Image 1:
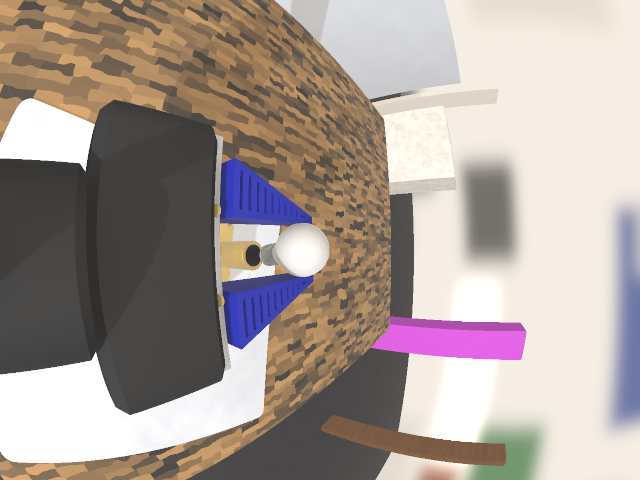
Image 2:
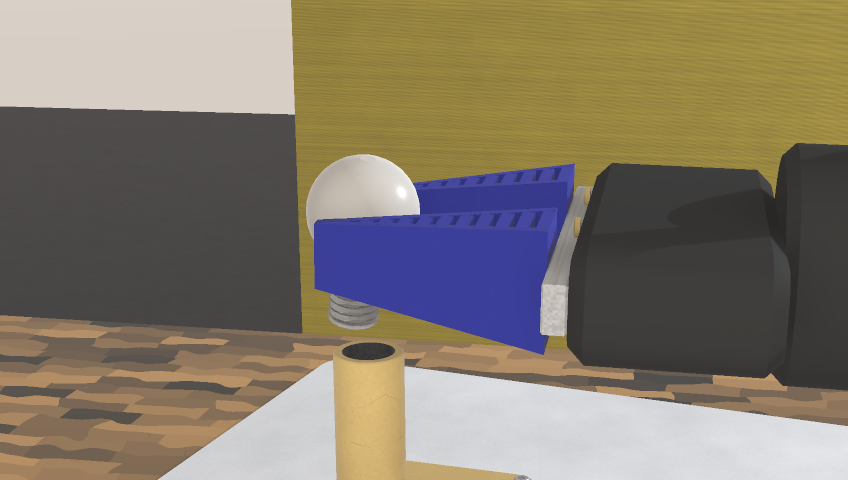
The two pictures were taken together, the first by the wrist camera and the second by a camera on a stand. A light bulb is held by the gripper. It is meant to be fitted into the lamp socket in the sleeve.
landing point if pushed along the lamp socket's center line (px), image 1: [258, 255]
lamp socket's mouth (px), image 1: [253, 255]

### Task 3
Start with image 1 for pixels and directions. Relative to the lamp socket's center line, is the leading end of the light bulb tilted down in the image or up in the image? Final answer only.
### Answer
down

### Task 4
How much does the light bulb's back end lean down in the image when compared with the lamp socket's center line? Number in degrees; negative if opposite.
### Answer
-6
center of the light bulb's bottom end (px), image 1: [267, 255]
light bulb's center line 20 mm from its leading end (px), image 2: [359, 251]
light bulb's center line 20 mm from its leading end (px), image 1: [288, 252]

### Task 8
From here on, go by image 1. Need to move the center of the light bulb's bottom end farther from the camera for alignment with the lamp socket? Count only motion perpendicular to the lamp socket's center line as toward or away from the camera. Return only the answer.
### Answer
no

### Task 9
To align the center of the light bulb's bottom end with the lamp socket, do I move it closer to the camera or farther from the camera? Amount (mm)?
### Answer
4.1 mm closer
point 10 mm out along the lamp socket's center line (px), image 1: [264, 255]
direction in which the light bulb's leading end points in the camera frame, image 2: [-0.10, 0.92, 0.39]
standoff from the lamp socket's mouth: 8.9 mm
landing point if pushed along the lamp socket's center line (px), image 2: [353, 350]

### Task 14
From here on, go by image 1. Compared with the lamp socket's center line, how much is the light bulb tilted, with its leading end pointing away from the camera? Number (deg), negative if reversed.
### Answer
8

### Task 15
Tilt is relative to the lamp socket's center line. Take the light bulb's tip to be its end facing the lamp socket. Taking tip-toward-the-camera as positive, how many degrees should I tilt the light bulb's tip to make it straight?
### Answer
8 degrees
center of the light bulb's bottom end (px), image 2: [353, 319]
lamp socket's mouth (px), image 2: [368, 351]
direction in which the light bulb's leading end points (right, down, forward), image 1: [-0.76, 0.13, 0.64]
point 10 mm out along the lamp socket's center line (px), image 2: [367, 316]

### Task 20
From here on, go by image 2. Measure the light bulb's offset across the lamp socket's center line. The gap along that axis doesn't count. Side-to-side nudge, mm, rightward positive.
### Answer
4.0 mm

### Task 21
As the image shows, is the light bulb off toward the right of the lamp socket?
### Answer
No

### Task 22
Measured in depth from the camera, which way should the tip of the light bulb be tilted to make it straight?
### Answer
Toward the camera

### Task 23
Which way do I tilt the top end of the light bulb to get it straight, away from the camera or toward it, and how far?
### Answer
Away from the camera, 8 degrees
